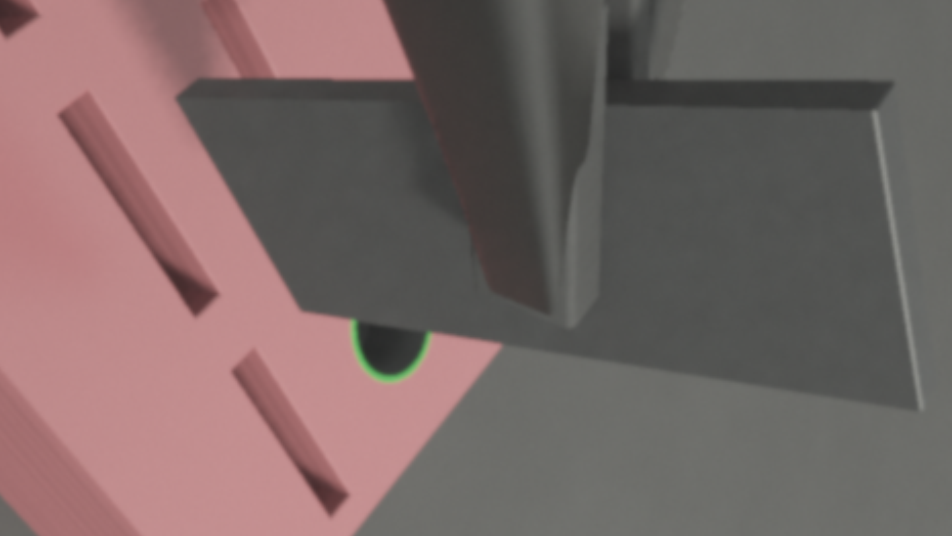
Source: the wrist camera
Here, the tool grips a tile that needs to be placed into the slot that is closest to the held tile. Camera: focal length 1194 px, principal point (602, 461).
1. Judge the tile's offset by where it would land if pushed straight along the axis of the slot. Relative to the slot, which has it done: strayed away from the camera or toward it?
toward
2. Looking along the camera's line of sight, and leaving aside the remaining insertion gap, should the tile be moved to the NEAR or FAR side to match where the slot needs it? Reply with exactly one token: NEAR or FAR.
FAR
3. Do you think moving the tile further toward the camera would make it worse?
Yes
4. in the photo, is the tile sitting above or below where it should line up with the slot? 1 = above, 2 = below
1
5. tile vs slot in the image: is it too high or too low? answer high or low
high
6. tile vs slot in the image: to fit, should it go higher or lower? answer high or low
low
